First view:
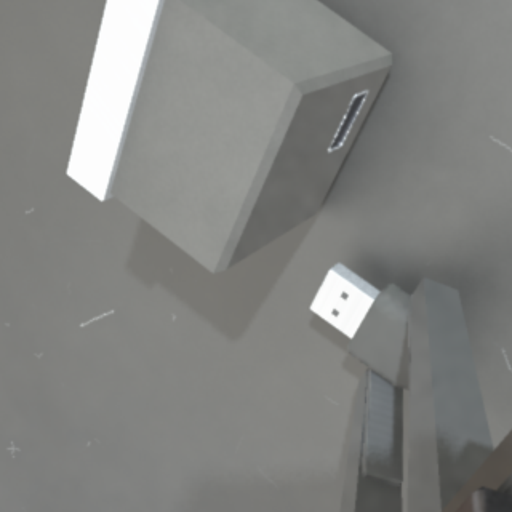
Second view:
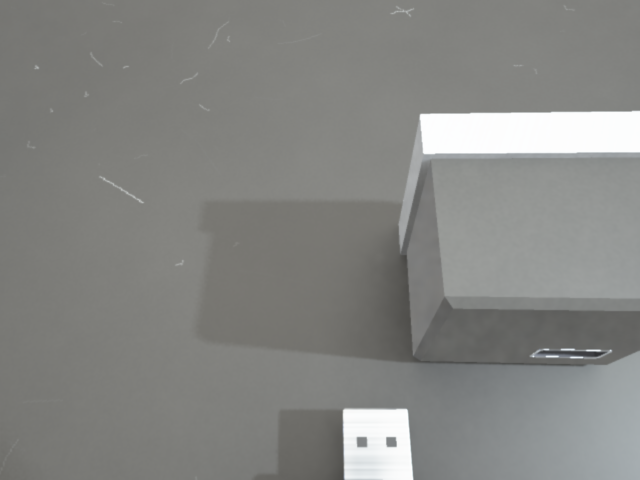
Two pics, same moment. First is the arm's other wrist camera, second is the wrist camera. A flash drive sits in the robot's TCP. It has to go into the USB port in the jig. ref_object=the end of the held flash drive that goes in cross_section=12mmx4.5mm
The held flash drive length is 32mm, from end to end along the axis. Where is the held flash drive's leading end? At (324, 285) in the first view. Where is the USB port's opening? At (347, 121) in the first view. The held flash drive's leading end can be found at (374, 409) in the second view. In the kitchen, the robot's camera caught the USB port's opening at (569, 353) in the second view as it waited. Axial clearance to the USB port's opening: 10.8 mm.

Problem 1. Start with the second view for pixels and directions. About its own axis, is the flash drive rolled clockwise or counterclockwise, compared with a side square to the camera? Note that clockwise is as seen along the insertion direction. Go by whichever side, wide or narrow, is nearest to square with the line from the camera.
clockwise

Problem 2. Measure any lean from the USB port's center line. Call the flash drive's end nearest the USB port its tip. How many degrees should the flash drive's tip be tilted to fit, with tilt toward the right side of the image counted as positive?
2°

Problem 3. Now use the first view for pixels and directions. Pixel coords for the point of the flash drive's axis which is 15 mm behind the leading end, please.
(378, 324)

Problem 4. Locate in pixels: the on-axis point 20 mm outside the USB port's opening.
(431, 183)

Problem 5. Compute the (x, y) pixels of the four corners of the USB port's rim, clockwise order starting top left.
(355, 96), (367, 92), (340, 145), (328, 150)

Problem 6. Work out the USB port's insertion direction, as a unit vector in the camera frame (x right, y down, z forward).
[-0.79, -0.60, 0.10]

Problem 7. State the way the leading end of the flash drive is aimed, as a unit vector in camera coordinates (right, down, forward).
[-0.81, -0.57, 0.11]

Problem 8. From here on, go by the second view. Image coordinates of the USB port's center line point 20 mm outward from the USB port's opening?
(595, 471)

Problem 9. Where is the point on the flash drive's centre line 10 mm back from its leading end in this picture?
(377, 468)

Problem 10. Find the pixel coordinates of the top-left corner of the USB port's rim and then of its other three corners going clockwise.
(531, 356), (541, 349), (609, 351), (596, 357)

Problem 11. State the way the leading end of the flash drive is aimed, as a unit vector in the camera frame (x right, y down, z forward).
[0.00, -0.89, 0.45]

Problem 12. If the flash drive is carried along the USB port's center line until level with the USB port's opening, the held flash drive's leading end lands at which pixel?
(373, 353)

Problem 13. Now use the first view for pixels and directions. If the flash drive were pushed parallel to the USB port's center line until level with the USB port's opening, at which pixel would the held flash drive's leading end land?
(286, 256)
